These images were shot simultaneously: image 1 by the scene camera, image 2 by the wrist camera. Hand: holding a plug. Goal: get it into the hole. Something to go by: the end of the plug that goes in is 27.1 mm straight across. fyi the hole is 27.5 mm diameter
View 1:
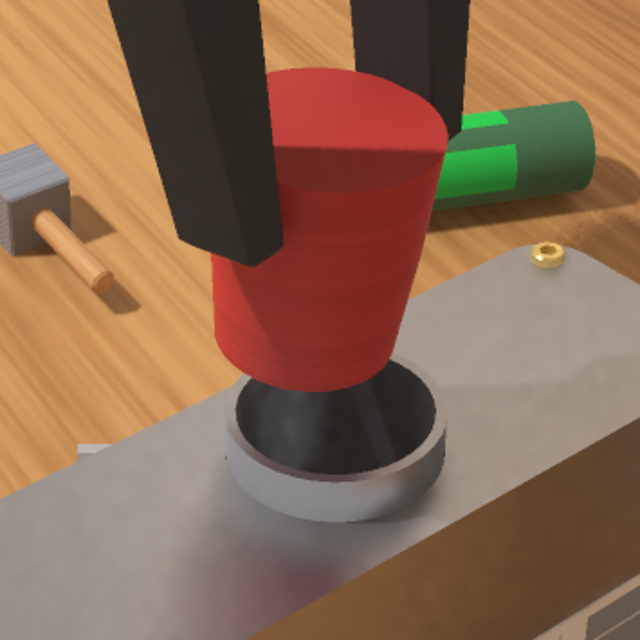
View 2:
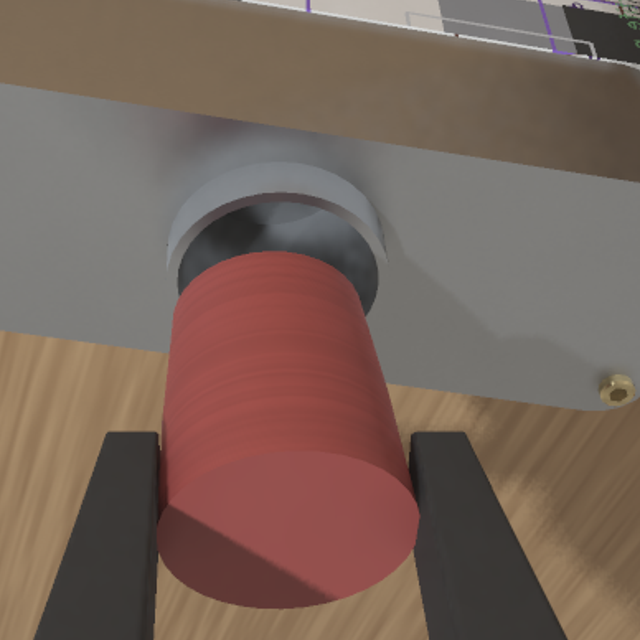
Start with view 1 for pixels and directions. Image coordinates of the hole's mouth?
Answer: (335, 409)
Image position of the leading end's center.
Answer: (304, 333)
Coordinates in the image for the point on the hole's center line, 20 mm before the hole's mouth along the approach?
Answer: (335, 290)
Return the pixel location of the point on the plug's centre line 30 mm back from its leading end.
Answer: (327, 141)
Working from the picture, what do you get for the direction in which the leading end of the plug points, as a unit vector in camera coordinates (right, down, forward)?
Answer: [-0.02, 0.74, 0.67]
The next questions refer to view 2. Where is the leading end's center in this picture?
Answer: (267, 320)
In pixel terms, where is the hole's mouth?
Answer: (277, 283)
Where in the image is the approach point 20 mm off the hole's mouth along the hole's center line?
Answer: (283, 385)
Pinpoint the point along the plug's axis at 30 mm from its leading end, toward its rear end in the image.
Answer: (286, 518)
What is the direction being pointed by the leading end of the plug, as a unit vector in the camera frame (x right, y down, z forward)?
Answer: [-0.04, -0.63, 0.77]
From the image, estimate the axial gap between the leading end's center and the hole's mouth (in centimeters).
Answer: 1.22 cm
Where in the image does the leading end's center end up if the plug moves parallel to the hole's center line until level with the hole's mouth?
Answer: (264, 261)
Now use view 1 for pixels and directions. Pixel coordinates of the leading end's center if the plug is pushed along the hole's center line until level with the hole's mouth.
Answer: (304, 404)
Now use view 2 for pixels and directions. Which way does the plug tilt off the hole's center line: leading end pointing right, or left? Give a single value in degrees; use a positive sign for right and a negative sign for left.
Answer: -2.1
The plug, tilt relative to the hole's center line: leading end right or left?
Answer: Left
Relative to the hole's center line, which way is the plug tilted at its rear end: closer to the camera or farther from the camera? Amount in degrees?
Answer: Farther, 5.6 degrees
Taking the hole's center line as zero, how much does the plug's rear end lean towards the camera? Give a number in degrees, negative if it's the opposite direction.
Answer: -5.6
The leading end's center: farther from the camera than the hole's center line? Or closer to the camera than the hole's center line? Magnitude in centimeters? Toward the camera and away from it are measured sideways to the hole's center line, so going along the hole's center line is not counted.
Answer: Closer, 0.40 cm
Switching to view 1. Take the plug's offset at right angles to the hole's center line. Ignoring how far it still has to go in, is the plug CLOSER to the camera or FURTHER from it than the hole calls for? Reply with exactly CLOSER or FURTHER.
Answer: FURTHER
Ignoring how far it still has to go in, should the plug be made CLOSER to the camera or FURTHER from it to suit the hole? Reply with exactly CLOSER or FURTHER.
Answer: CLOSER
